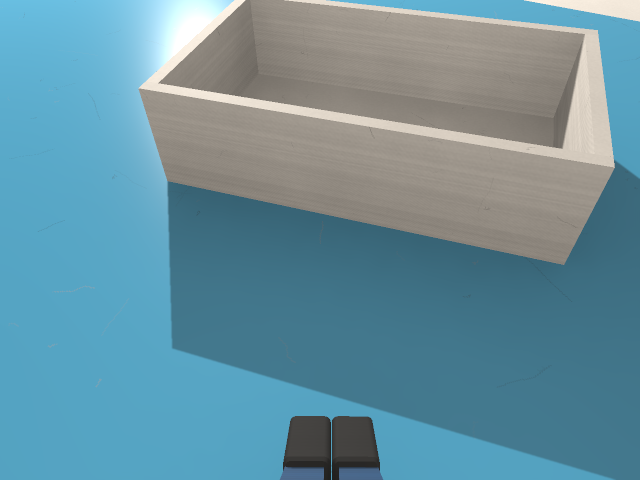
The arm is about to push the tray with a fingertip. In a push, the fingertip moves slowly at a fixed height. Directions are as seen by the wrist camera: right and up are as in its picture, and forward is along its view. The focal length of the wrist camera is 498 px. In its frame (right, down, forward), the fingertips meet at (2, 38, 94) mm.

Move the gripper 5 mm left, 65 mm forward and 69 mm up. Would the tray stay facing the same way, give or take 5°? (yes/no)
no
